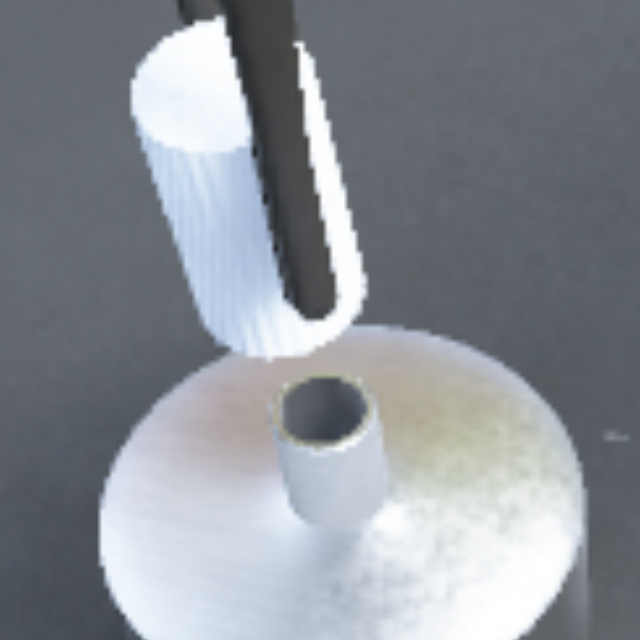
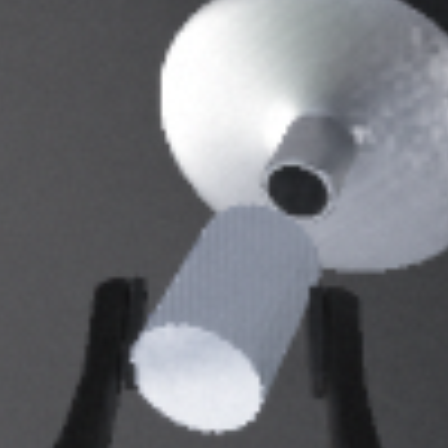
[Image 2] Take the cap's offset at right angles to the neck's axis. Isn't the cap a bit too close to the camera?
Yes
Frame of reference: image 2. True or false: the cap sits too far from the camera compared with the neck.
False
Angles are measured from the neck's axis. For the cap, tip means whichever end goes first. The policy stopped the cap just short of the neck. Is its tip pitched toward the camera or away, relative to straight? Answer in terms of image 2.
Its tip is pitched away from the camera.
